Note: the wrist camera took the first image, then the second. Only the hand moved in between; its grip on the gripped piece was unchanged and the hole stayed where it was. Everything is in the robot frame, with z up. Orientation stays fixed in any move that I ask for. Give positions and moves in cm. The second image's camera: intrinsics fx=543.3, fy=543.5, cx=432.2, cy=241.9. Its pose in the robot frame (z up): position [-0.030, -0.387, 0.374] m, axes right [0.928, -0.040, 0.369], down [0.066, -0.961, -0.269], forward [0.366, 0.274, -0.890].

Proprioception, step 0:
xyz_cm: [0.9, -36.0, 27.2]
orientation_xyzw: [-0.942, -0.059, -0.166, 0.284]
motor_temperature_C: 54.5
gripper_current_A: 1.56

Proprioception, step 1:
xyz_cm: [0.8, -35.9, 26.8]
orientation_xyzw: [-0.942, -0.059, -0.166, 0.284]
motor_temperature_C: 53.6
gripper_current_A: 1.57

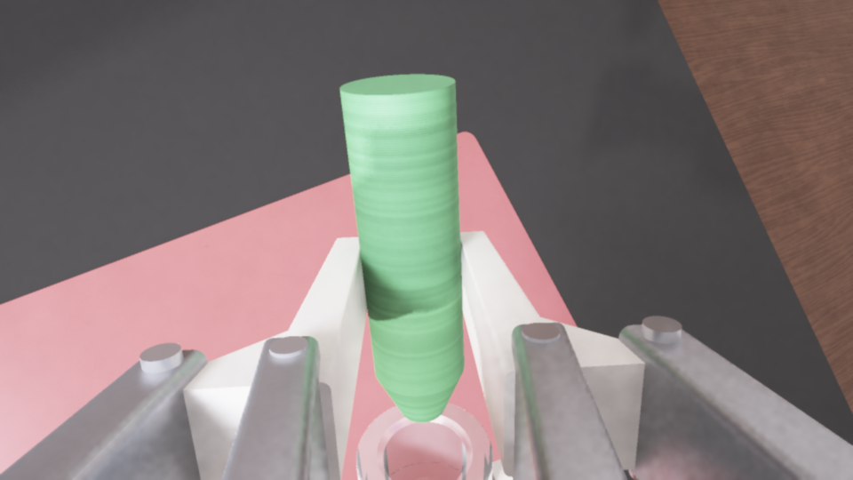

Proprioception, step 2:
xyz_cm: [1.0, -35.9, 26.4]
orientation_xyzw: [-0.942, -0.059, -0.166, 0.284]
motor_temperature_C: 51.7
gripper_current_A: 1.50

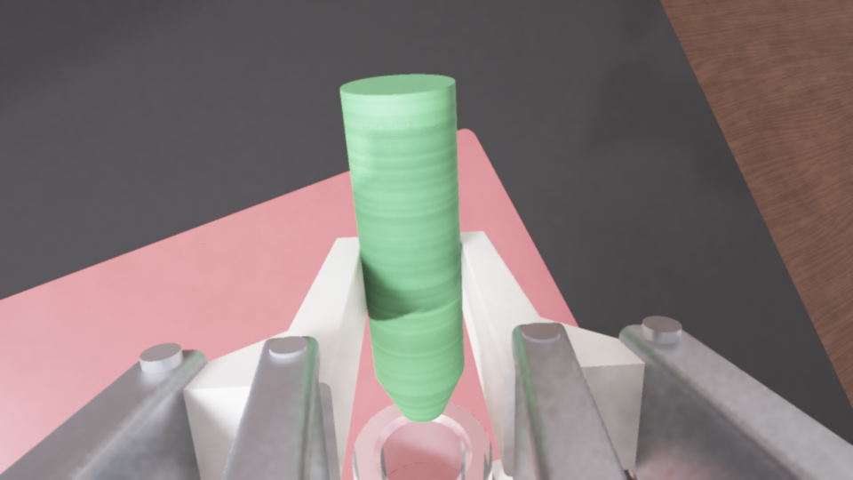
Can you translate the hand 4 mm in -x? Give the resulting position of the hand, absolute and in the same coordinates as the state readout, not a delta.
[0.6, -35.9, 26.4]
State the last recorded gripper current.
1.50 A
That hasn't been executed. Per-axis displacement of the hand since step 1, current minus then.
[0.2, 0.0, -0.4]
